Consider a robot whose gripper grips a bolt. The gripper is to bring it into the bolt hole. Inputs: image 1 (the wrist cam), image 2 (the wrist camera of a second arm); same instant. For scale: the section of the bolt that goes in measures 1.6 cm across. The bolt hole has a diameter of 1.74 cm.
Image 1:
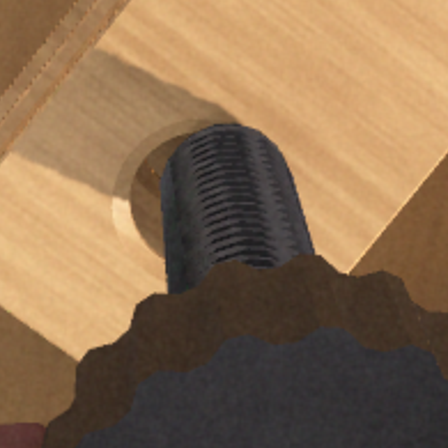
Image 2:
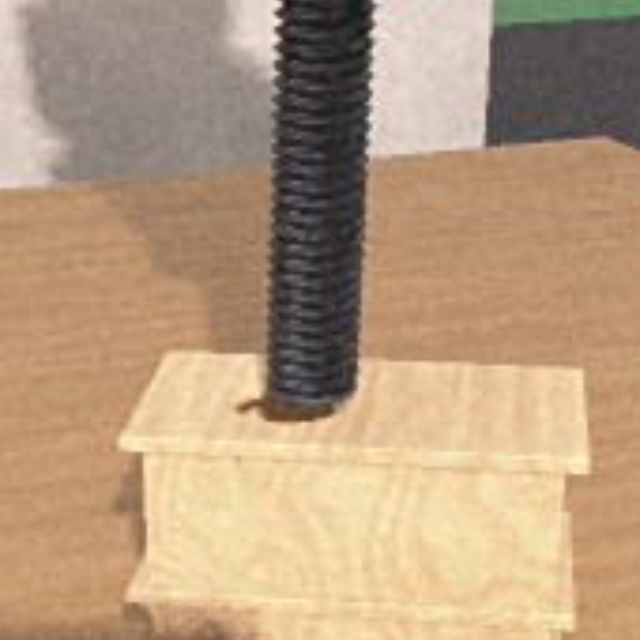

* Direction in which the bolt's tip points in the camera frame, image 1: [-0.11, -0.16, 0.98]
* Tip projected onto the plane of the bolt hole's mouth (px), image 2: x=311, y=401
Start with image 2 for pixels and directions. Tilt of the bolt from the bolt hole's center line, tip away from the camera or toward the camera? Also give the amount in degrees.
2° away
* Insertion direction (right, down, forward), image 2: [0.00, 0.88, 0.47]
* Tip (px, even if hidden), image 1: x=226, y=185
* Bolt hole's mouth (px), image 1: x=201, y=204
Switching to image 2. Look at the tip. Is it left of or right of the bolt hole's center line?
Right
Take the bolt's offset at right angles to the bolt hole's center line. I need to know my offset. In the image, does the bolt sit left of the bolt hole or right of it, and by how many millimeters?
Right of it, 4 mm
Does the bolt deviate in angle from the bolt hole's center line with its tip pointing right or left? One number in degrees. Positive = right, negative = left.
-1
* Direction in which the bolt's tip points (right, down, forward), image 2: [-0.02, 0.86, 0.50]
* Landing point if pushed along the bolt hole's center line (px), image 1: x=225, y=179
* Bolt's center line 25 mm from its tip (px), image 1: x=240, y=263
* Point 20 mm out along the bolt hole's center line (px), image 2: x=286, y=285
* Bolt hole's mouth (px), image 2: x=286, y=399
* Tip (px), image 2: x=311, y=388
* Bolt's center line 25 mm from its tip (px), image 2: x=316, y=244
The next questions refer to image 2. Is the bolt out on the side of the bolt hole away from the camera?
No
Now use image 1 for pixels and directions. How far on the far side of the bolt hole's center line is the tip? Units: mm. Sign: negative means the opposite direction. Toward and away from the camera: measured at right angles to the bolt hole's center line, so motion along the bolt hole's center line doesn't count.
-3
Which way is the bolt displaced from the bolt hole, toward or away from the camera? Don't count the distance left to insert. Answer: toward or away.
toward
